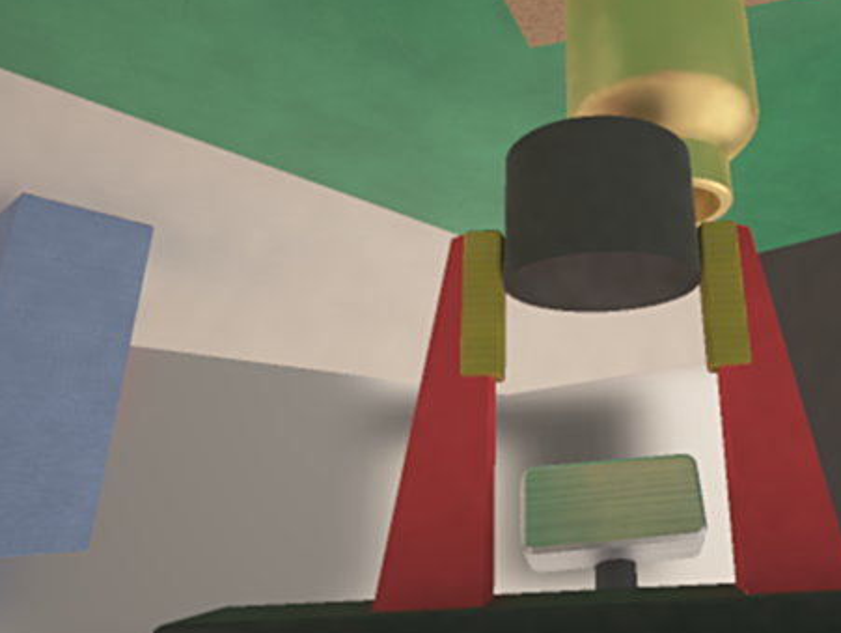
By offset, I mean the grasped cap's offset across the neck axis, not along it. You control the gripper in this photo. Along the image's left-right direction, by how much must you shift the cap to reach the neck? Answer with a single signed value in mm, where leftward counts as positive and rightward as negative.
-13.4 mm

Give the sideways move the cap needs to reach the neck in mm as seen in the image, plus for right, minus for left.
+13.4 mm

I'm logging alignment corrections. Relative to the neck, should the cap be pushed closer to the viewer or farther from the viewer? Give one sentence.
It should be pushed farther from the viewer.
